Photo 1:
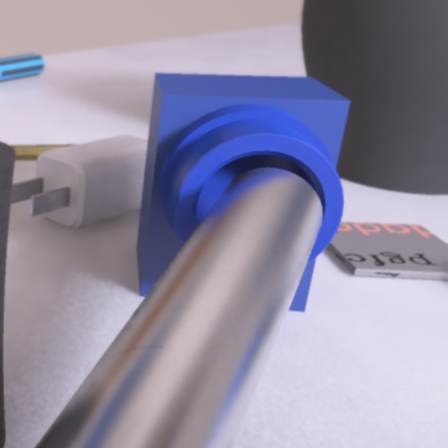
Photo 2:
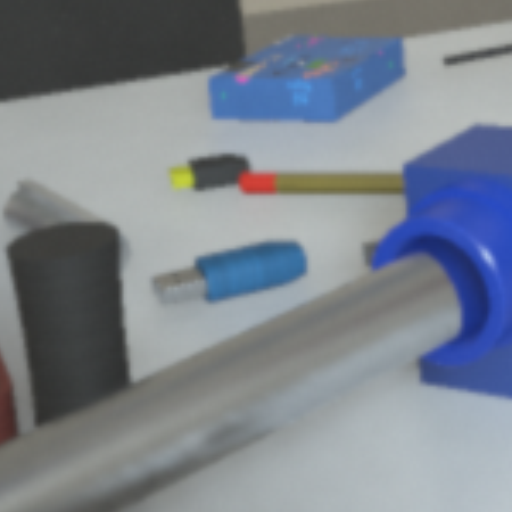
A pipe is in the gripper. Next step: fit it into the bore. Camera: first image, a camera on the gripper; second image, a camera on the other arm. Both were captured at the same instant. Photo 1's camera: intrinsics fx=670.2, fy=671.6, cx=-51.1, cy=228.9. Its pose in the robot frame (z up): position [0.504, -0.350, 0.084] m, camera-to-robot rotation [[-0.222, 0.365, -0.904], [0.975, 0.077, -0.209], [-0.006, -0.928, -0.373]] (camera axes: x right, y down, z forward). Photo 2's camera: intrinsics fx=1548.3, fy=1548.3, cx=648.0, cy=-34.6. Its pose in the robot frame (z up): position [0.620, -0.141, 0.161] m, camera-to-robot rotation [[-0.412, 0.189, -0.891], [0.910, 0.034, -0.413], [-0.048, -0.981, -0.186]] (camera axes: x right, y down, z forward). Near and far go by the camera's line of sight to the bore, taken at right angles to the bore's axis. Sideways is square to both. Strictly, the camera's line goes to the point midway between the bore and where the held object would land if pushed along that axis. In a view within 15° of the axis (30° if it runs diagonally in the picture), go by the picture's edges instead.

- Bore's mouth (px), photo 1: [257, 210]
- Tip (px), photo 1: [268, 213]
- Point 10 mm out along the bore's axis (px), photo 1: [266, 227]
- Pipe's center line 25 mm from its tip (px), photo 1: [239, 265]
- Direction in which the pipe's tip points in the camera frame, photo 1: [0.56, -0.40, 0.73]
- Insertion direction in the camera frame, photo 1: [0.22, -0.36, 0.90]
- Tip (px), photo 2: [431, 296]
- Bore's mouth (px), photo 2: [435, 293]
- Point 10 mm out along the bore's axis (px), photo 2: [409, 311]
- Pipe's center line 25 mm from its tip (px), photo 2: [331, 345]
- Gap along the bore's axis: 4 mm
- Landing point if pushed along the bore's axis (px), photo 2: [440, 289]
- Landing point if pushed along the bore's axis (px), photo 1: [264, 206]
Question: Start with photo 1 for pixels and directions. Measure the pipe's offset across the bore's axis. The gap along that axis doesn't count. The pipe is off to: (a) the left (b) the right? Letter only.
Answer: b
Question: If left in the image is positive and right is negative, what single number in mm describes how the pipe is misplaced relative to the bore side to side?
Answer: -2 mm
